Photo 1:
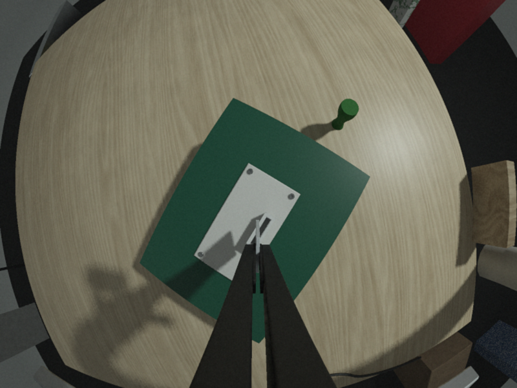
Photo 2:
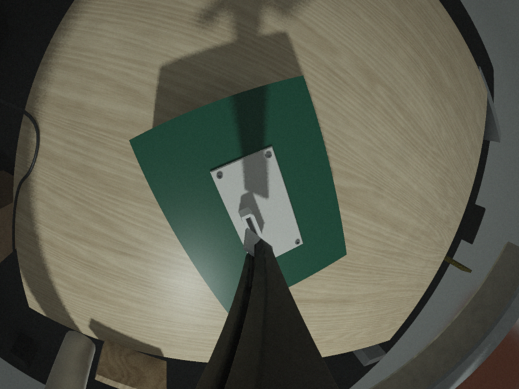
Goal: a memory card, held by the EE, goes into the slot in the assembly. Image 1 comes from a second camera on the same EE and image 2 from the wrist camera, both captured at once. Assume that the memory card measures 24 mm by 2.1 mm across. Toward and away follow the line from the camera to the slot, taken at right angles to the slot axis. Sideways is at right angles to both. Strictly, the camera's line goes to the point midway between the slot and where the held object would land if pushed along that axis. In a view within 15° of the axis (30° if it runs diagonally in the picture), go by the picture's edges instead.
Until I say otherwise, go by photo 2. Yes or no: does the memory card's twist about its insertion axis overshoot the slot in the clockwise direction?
No
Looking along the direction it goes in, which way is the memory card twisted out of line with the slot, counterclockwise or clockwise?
It's twisted 29° counterclockwise out of line.
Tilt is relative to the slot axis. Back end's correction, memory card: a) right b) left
a
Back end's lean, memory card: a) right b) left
b
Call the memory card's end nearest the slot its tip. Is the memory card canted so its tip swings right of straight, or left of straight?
Right
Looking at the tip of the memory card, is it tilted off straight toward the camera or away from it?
Away
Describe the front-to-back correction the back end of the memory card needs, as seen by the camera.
Leaning away from the camera
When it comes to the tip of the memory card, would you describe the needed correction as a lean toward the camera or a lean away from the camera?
Toward
